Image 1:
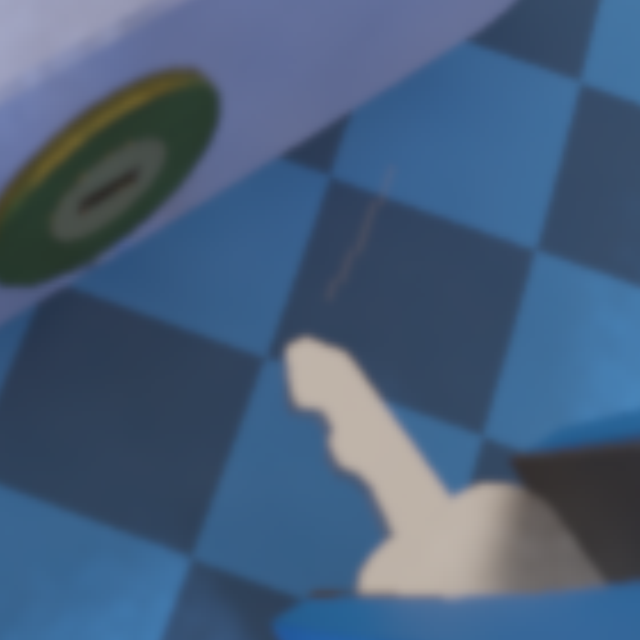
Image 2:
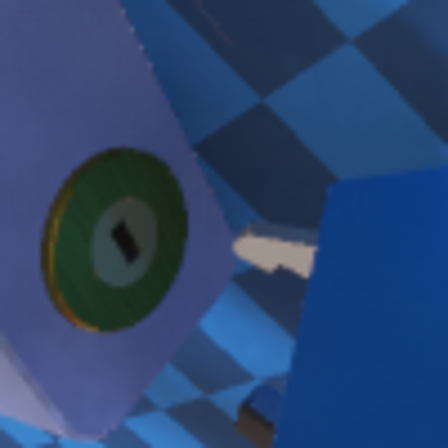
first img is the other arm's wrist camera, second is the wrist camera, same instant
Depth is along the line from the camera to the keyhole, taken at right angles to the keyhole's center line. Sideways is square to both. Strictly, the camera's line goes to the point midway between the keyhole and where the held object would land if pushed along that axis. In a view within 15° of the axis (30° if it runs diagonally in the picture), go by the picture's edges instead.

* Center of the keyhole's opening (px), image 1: (108, 189)
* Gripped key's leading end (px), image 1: (292, 349)
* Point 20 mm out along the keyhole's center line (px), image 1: (253, 361)
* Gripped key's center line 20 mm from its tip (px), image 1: (430, 541)
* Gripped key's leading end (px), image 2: (239, 242)
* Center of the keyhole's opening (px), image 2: (125, 242)
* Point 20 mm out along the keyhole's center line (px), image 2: (240, 270)
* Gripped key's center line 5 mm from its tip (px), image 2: (273, 248)
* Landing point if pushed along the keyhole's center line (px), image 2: (118, 214)
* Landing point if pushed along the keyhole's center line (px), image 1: (143, 175)
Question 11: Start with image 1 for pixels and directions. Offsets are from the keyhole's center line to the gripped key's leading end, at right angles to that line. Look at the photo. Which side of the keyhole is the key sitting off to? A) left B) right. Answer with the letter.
B
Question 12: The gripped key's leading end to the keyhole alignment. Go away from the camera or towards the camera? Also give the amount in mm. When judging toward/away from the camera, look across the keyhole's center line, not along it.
Towards, 3 mm
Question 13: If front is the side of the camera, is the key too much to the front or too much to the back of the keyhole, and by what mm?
Too much to the back, 3 mm.
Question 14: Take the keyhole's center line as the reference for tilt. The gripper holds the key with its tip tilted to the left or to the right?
The tip is tilted to the right.
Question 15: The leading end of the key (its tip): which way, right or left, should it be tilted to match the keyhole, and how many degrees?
Left, 4°
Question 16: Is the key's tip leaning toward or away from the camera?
It's leaning toward the camera.
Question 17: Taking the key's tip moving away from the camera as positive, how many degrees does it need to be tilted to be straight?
4°
